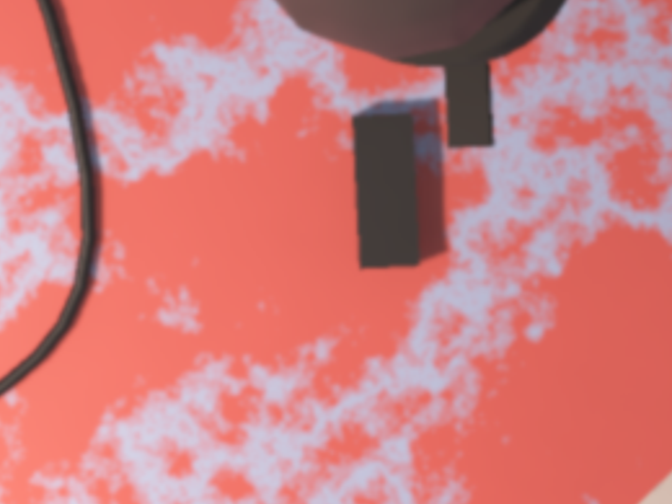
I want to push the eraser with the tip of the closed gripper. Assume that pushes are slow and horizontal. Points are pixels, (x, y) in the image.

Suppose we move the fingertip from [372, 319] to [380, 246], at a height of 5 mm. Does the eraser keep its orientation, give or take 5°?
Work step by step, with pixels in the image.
In the image, it goes mostly up.
The center of mass is at [385, 190].
The push's line passes through the center of mass.
Pushing up, through the center of mass, slides it with almost no turn.
Answer: Yes.
